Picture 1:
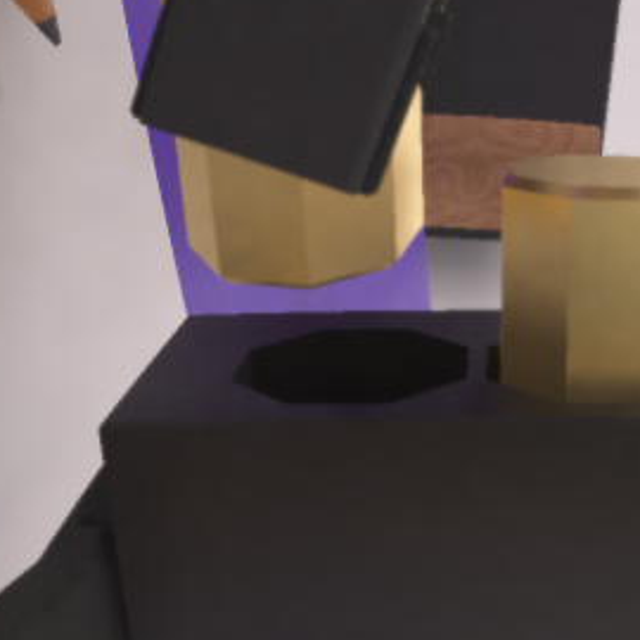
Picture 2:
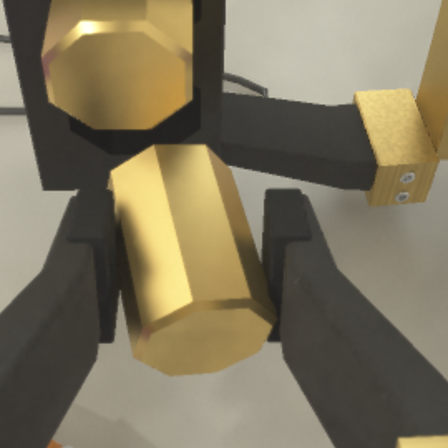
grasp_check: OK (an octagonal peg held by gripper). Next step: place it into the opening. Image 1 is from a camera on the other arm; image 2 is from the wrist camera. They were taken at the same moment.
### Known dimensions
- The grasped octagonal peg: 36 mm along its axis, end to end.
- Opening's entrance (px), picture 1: (352, 362)
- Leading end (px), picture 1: (306, 243)
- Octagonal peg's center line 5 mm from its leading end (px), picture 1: (303, 201)
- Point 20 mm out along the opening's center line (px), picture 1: (345, 197)
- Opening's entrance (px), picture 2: (133, 110)
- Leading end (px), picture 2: (166, 182)
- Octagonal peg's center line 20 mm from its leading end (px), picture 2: (187, 266)
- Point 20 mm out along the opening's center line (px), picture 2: (129, 185)
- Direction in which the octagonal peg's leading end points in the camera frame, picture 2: [-0.20, -0.80, 0.57]
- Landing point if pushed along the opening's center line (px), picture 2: (167, 122)
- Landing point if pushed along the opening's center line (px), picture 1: (314, 382)

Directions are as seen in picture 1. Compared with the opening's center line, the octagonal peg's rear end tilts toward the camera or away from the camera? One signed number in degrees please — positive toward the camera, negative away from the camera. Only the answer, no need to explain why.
+12

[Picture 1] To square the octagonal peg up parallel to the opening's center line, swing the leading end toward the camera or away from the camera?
Toward

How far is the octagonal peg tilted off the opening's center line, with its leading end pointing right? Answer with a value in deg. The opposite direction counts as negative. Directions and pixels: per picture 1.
+1

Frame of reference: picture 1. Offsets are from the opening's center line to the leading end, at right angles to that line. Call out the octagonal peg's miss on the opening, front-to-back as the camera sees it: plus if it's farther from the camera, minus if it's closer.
-6.1 mm

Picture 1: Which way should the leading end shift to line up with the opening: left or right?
Right

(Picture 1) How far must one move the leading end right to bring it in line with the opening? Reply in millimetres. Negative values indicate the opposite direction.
+4.6
